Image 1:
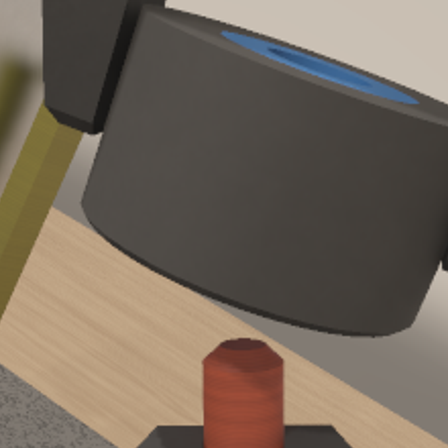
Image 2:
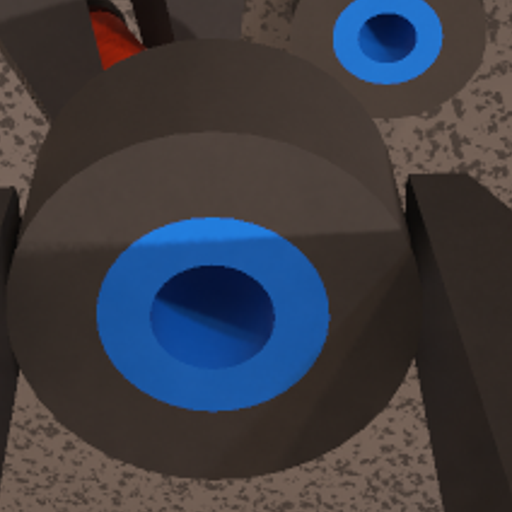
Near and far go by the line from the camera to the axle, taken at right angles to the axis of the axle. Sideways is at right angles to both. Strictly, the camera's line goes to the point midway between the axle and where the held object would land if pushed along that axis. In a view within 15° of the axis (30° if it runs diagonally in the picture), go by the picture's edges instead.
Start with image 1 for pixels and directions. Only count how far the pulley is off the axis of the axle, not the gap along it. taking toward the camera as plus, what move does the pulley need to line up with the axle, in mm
+1.8 mm
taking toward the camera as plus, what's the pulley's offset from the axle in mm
-1.8 mm
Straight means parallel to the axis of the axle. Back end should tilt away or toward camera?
away
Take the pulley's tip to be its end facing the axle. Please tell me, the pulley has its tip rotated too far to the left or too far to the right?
Too far to the left.
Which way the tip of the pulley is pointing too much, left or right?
It points too much to the left.
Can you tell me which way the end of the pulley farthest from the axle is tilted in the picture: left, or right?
Right
